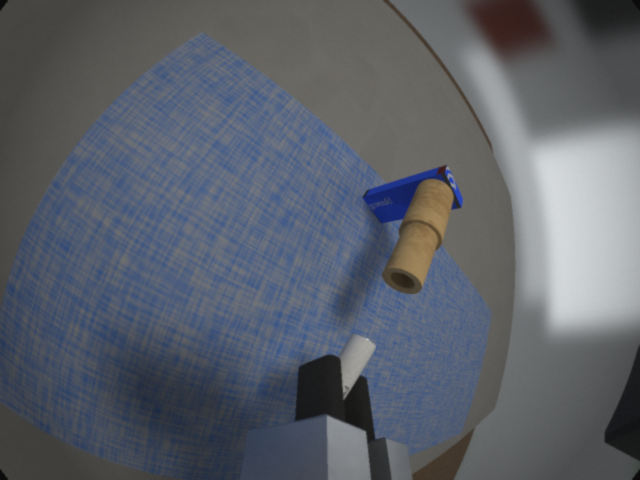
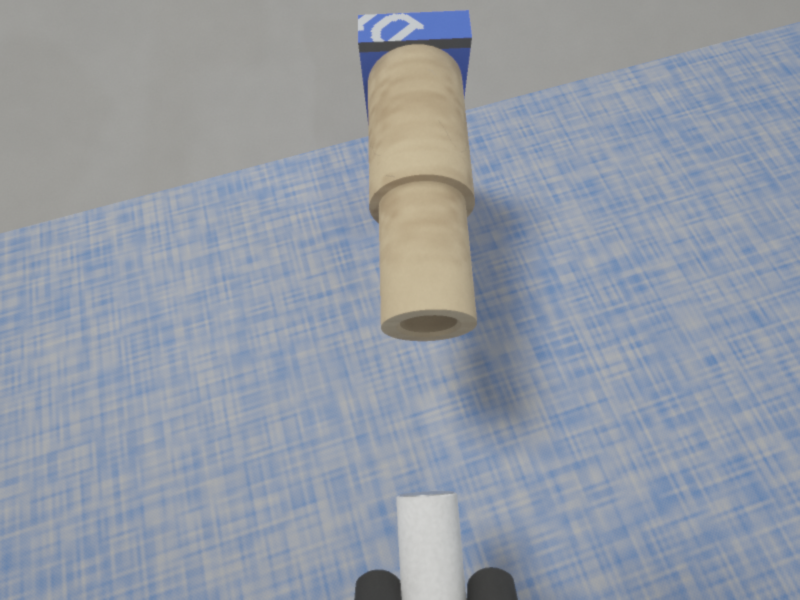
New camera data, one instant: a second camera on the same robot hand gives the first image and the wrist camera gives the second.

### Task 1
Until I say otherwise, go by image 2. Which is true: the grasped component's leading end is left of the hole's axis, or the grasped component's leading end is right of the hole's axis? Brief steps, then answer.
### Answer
Leading end at [426, 493], hole at [428, 326]
Gap along the axis ≈ 29.3 mm
Pushed straight in, it lands at [418, 331]
Its miss has a component of 10.5 px left
Scale that way ≈ 5.19 px/mm
Offset = 10.5 / 5.19 = 2.0 mm
Answer: Left

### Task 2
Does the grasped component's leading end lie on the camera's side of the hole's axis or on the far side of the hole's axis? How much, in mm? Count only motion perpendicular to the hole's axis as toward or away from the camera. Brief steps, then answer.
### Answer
Image 2: leading end at [426, 493], hole at [428, 326]
Image 1: leading end at [364, 340], hole at [401, 281]
Let g be the gap along the axis, d the offset away from image 2's camera, and s the offset to the right in image 2
s ≈ -2.0 mm
In image 2 it looks 28.6 mm out along the axis: 0.95 g + 0.33 d = 28.6
In image 1 it looks -3.2 mm across the axis (right is positive): -0.74 d + 0.67 s = -3.2
Solving: g = 29.2 mm, d = 2.5 mm
Answer: 2.5 mm to the far side

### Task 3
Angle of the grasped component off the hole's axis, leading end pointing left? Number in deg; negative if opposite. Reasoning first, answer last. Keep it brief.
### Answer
Leading end at [426, 493]
10 mm back along its center line: [430, 557]
If it were straight, that would be at [429, 558]
The difference has a component of 1.2 px right
At about 6.06 px/mm, that's 1.2 / 6.06 = 0.2 mm
Its rear end leans asin(0.2 / 10) = 1° that way, so its leading end points left
Answer: 1

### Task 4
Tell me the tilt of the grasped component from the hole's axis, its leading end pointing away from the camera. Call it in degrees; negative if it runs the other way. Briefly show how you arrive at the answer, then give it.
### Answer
If it were straight, the grasped component would be seen about 90° from end-on
It's seen about 93° from end-on
Its rear end leans 93 - 90 = 3° away from the camera, so its leading end points towards the camera
Answer: -3
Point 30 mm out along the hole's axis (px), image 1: [371, 345]
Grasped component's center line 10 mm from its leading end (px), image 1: [350, 362]
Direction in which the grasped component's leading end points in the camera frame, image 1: [0.54, -0.73, 0.43]
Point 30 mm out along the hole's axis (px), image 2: [438, 496]
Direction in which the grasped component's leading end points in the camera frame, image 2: [-0.06, -0.95, 0.31]
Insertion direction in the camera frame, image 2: [-0.03, -0.93, 0.37]
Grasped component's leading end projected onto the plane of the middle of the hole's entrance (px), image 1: [394, 278]

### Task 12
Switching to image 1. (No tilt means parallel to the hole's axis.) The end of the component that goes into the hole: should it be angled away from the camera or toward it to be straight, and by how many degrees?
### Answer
Away from the camera, 3°

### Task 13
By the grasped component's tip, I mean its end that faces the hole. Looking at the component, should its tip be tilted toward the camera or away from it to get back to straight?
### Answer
away

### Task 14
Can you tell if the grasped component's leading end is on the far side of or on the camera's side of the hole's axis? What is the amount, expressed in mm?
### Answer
0.3 mm to the far side
